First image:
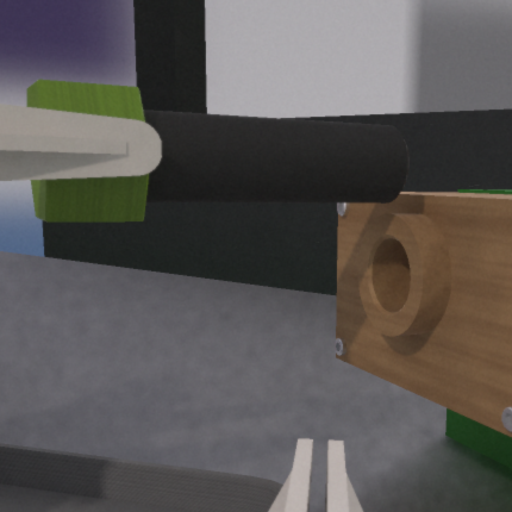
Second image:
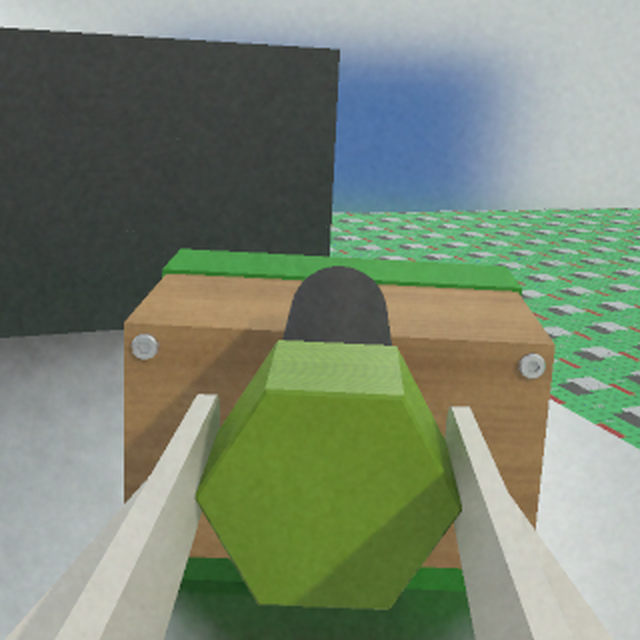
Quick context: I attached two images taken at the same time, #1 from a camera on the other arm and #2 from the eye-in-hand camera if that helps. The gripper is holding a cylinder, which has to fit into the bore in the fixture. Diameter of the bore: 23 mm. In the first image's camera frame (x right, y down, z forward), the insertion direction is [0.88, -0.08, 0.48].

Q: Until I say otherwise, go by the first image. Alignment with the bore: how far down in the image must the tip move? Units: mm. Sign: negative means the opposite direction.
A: +33.2
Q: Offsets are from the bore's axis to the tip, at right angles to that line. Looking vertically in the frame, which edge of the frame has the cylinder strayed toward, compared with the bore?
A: The top edge
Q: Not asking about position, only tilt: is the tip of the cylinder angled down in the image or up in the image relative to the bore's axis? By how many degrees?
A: 0°
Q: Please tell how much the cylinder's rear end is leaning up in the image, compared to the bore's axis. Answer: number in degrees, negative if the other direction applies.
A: 0
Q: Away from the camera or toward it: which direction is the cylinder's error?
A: Toward the camera.
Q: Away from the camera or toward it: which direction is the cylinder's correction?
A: Away from the camera.
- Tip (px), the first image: (392, 164)
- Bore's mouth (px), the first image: (388, 275)
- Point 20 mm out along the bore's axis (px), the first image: (330, 278)
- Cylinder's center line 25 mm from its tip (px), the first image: (317, 162)
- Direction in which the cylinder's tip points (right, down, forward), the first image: [0.88, -0.08, 0.48]
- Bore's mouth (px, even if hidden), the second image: (329, 442)
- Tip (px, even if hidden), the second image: (339, 310)
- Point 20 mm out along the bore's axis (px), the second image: (327, 477)
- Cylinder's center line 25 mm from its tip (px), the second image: (337, 341)
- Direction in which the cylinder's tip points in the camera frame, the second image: [-0.02, -0.23, 0.97]
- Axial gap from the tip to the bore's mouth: 0.1 mm
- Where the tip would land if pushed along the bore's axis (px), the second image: (339, 310)
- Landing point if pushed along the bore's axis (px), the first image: (392, 164)
